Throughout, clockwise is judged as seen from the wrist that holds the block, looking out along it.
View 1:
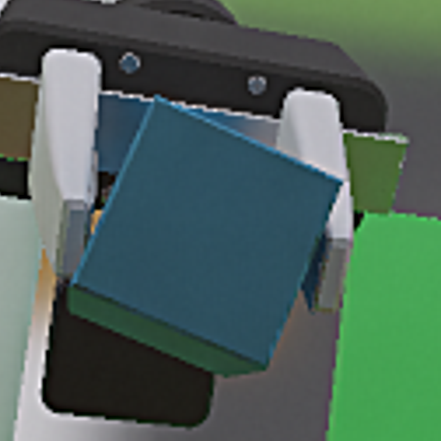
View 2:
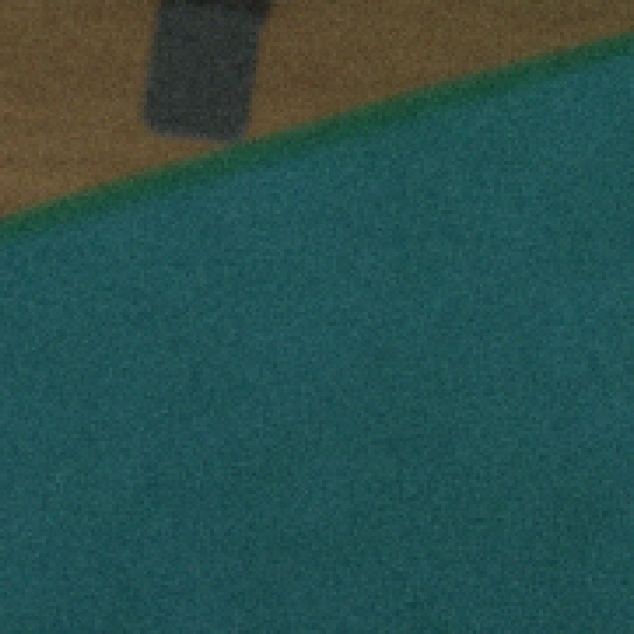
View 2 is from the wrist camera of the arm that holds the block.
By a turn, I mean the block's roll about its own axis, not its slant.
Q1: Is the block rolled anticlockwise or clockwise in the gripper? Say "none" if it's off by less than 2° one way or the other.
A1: anticlockwise
